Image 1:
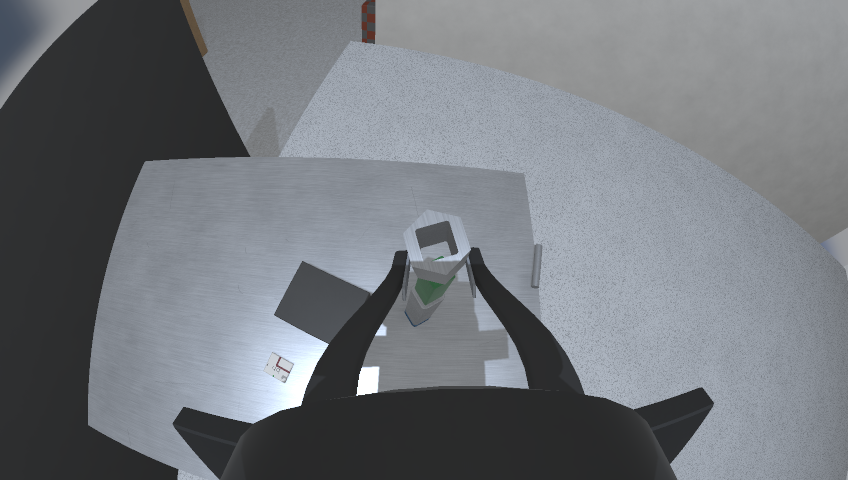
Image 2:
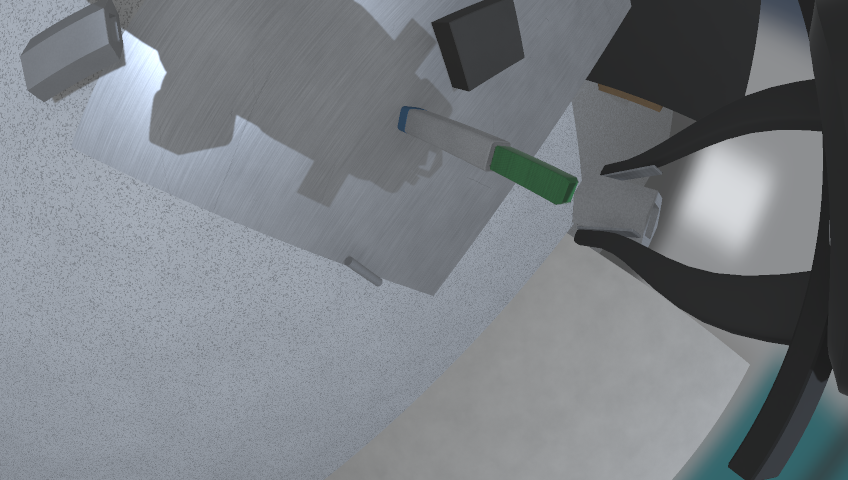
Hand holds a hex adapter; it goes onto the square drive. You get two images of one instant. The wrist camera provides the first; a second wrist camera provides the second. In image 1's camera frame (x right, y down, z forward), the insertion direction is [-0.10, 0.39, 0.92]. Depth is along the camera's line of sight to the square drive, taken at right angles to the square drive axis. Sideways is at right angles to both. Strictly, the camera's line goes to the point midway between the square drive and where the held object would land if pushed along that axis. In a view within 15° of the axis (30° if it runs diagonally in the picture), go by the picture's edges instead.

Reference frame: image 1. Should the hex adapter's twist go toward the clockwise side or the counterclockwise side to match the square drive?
counterclockwise

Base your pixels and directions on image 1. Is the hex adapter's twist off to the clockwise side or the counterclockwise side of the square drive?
clockwise

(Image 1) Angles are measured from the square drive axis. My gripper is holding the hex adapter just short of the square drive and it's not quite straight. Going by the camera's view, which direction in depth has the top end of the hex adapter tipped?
Toward the camera

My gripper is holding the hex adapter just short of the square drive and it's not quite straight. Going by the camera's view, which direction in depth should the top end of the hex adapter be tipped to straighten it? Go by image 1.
Away from the camera

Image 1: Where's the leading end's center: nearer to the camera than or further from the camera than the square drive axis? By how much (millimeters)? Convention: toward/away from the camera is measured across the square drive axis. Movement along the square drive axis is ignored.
Further, 3.2 mm

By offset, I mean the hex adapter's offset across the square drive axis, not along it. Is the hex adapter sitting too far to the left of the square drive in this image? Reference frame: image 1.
Yes

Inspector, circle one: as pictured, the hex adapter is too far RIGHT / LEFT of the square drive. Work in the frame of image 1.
Left

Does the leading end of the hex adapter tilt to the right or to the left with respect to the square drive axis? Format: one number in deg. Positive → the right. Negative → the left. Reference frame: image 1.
4

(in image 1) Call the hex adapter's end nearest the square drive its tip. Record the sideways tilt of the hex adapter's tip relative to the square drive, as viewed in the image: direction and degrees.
Right, 4°
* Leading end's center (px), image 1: (437, 258)
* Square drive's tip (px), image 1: (438, 270)
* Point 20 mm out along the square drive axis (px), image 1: (446, 256)
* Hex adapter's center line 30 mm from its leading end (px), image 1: (436, 242)
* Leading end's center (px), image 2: (585, 200)
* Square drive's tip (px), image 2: (570, 192)
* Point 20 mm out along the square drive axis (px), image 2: (609, 214)
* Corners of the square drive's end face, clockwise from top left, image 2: (569, 181), (579, 181), (570, 202), (560, 204)
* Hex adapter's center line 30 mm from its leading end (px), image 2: (648, 220)
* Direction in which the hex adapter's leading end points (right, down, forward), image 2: [-0.58, -0.32, 0.75]
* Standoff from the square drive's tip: 6.2 mm
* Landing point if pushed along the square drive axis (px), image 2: (573, 193)
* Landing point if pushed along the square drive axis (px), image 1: (435, 262)
